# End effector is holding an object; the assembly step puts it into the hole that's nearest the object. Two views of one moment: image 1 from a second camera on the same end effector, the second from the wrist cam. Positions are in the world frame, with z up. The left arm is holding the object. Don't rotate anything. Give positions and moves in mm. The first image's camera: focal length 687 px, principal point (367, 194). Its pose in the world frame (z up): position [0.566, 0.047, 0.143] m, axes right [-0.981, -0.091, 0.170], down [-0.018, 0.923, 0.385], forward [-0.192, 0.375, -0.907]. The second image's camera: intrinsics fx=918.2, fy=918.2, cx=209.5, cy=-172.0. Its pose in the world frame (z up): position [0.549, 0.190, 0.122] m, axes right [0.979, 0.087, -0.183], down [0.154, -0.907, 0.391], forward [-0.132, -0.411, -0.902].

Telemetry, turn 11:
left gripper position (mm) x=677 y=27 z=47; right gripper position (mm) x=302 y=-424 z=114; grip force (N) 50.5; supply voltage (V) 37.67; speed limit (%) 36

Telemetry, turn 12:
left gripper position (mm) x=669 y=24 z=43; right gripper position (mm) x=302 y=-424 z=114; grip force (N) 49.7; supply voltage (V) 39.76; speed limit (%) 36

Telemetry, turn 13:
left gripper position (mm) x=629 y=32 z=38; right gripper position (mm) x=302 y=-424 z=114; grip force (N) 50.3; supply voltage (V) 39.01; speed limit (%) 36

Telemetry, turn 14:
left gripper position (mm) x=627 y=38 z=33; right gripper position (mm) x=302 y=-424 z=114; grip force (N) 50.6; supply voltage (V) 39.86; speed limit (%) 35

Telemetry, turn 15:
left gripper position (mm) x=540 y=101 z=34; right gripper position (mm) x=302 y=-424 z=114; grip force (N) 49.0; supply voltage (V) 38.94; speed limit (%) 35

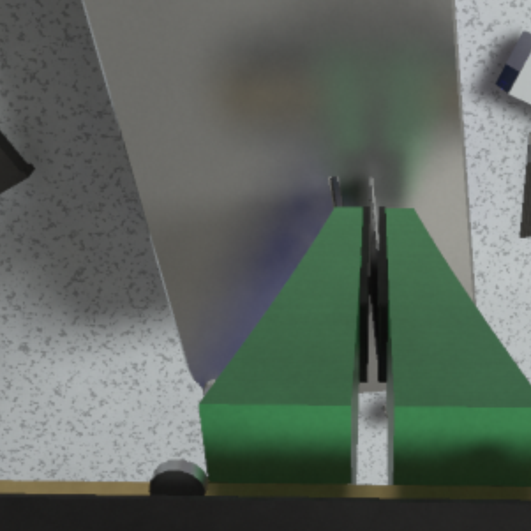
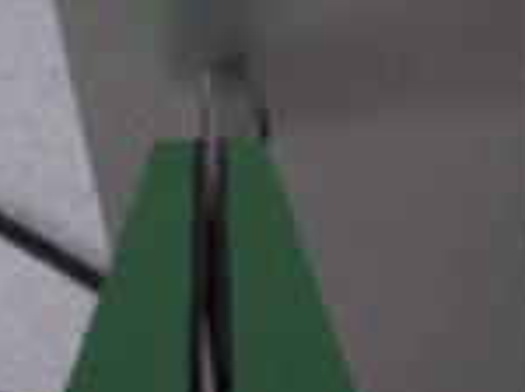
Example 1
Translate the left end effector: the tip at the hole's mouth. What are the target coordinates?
x=546 y=103 z=31

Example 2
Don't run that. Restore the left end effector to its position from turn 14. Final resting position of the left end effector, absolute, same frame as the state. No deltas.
x=627 y=38 z=33

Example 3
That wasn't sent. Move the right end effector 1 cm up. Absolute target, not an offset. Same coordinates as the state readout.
x=302 y=-424 z=124
